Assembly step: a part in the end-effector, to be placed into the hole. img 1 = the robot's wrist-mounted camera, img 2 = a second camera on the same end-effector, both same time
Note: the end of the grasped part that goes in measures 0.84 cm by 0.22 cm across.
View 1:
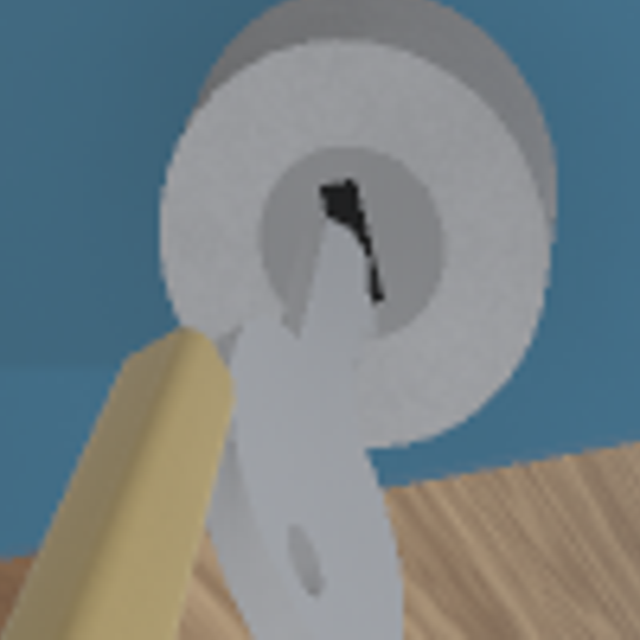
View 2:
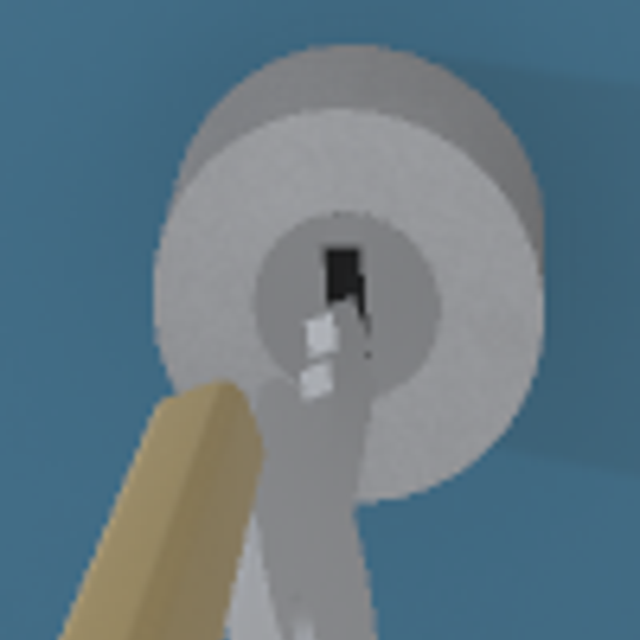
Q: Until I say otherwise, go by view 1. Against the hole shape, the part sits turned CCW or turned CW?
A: CCW

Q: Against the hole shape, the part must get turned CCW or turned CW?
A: CW

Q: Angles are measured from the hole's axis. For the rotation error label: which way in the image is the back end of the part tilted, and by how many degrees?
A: Right, 2.3°
